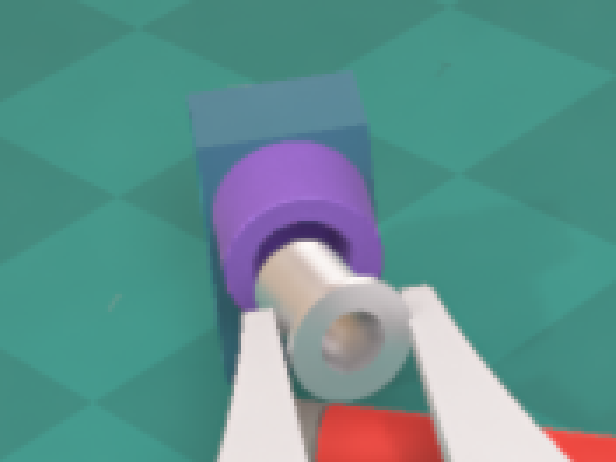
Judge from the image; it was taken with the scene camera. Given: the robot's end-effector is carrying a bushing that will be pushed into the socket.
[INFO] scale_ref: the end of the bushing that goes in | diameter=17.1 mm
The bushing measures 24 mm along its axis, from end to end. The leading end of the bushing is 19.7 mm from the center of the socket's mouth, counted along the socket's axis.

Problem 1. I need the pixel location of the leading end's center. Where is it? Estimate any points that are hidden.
(299, 284)

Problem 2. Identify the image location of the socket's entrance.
(304, 265)

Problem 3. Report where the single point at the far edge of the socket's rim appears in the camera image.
(313, 304)

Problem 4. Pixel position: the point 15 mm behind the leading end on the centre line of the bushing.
(333, 319)

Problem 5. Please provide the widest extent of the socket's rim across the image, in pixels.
96

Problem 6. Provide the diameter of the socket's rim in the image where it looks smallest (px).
79

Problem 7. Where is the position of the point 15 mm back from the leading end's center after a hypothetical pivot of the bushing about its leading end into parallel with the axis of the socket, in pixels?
(310, 331)

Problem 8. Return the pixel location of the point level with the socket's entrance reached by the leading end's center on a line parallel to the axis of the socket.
(285, 225)

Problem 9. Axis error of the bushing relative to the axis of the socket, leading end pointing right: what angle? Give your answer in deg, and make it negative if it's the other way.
-17

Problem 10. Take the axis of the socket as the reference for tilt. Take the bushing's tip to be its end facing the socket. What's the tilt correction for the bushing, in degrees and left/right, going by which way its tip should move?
17° right

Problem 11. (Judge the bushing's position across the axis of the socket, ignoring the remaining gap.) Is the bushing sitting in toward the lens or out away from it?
in

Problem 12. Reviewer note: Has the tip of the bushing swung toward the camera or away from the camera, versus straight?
The tip has swung 3° away from the camera.

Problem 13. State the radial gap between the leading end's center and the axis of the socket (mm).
9.9
